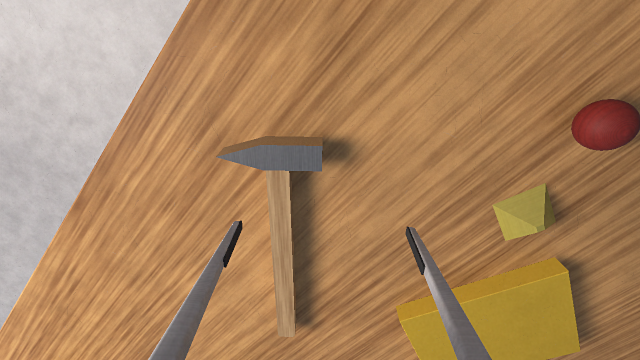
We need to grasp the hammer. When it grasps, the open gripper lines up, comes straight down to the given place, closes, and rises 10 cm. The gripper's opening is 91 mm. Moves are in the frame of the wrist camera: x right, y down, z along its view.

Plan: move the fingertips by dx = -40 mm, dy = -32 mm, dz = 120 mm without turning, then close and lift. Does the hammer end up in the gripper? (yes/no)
yes

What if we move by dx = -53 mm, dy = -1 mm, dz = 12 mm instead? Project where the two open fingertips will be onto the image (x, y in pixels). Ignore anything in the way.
[159, 219] and [311, 225]

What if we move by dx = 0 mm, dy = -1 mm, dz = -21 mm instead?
[231, 228] and [418, 235]

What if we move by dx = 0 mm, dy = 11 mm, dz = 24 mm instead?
[252, 236] and [395, 241]
